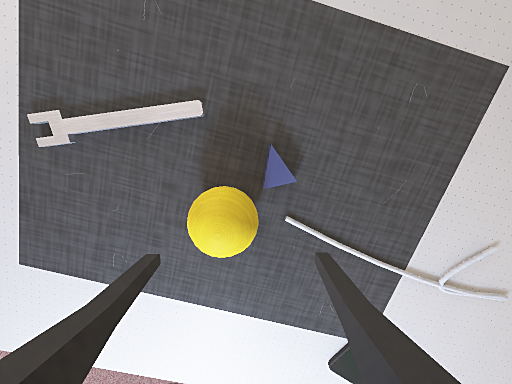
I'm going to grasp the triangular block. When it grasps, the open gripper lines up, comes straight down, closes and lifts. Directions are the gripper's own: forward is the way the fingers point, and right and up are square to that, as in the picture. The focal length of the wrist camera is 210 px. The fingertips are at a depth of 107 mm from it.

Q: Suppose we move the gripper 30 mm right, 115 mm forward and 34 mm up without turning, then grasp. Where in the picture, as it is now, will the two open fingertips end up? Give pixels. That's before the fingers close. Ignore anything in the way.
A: [236, 164] and [315, 163]

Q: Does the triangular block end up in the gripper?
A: No.

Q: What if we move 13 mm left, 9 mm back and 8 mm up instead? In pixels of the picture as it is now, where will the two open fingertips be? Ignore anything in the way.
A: [122, 253] and [293, 251]

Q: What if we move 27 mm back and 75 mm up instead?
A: [91, 84] and [354, 81]
